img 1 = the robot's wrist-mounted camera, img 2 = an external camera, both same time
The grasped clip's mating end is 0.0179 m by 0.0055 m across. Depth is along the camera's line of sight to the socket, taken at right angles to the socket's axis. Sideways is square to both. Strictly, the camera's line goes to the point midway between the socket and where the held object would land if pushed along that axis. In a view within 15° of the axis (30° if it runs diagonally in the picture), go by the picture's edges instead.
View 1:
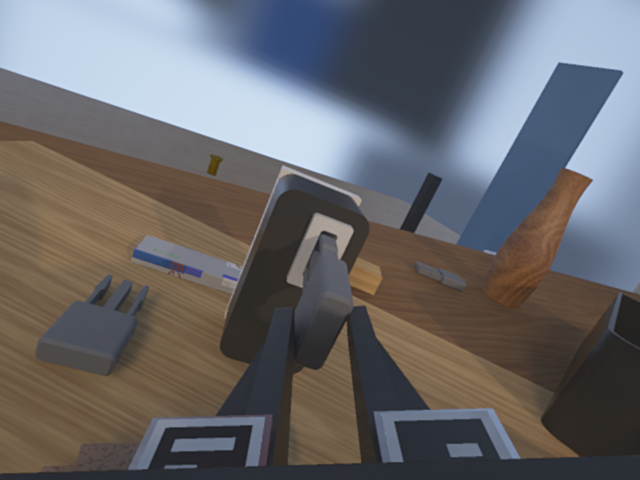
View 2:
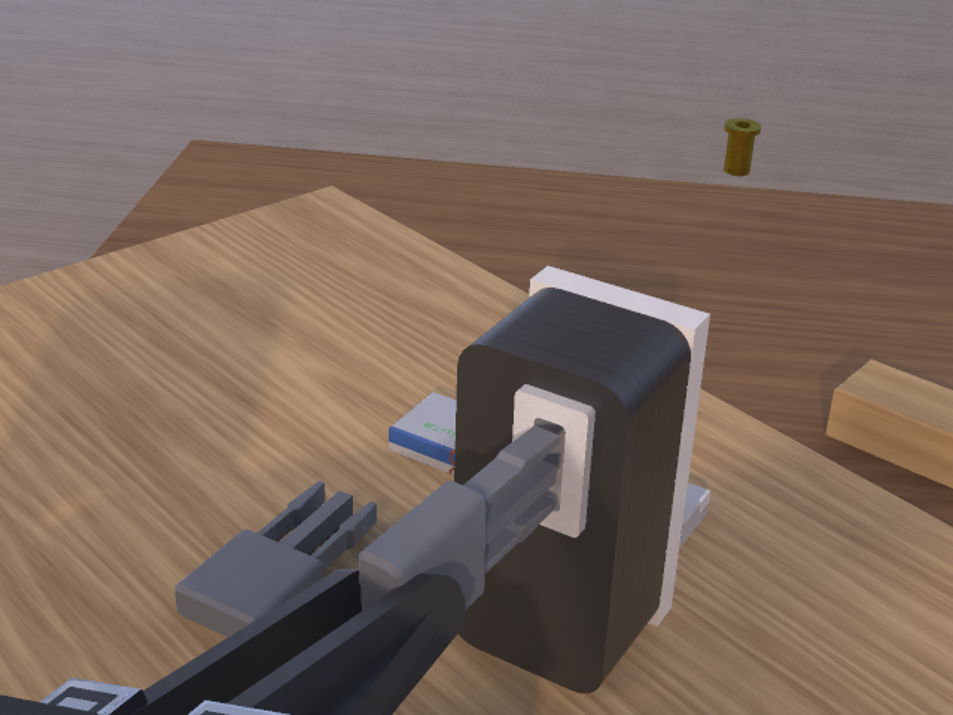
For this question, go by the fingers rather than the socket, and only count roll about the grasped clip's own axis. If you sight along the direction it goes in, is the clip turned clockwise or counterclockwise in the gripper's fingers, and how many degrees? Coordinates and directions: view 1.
Clockwise, 24 degrees

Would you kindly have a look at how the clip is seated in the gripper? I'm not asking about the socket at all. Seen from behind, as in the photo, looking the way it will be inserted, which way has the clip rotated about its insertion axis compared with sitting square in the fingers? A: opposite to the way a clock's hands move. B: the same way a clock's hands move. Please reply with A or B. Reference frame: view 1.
B

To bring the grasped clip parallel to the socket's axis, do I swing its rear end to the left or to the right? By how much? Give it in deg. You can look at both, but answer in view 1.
right, 5 degrees

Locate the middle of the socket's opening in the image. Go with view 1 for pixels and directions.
[319, 256]

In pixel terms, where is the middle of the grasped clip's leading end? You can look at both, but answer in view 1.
[319, 256]

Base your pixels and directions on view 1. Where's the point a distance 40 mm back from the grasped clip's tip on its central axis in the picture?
[321, 318]

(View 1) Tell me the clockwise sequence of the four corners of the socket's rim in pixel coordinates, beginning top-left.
[321, 229], [338, 235], [317, 281], [301, 275]

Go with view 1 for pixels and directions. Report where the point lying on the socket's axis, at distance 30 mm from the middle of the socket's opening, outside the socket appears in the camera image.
[329, 297]

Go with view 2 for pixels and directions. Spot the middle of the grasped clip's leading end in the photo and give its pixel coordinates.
[545, 467]

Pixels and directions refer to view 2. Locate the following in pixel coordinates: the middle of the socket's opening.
[547, 465]

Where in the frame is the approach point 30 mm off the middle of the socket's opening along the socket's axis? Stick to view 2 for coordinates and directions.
[457, 554]

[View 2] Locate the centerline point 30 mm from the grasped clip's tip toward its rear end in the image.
[444, 556]

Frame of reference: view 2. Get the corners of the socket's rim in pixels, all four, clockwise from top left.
[534, 416], [565, 427], [559, 513], [529, 501]

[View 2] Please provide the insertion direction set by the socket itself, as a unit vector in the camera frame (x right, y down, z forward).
[0.52, -0.42, 0.74]

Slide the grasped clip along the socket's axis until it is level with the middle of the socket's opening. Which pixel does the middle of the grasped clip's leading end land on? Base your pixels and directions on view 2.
[546, 465]

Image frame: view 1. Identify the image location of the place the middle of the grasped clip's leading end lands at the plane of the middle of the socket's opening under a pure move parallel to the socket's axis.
[319, 256]
